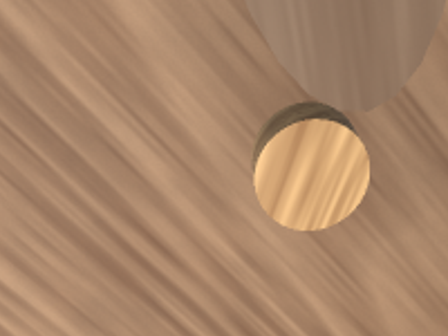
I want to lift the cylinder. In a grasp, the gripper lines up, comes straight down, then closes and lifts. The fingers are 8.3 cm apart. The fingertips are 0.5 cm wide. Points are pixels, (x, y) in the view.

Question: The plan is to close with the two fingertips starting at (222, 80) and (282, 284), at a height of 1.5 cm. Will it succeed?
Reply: No
